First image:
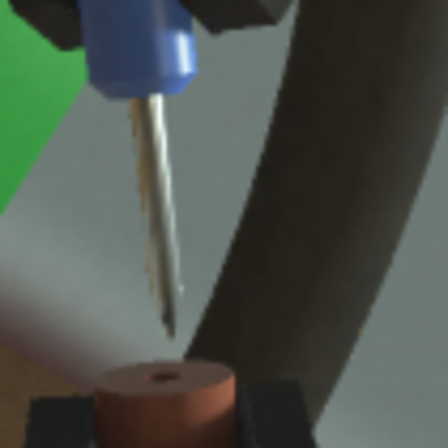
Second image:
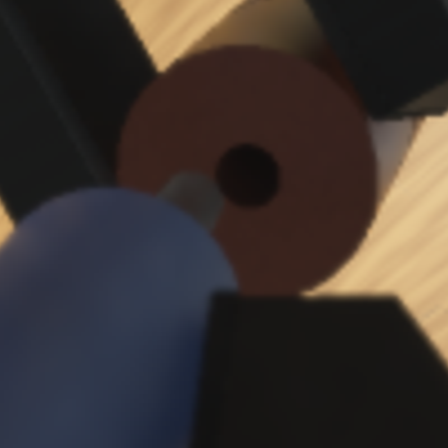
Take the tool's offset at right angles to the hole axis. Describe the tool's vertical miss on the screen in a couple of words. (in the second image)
Too far up
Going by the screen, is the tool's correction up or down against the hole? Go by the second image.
The correction is down on the screen.
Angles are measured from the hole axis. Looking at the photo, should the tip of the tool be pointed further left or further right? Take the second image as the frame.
It should be pointed further right.
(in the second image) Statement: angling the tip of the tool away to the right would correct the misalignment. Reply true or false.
true
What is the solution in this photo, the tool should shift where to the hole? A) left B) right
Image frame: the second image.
B
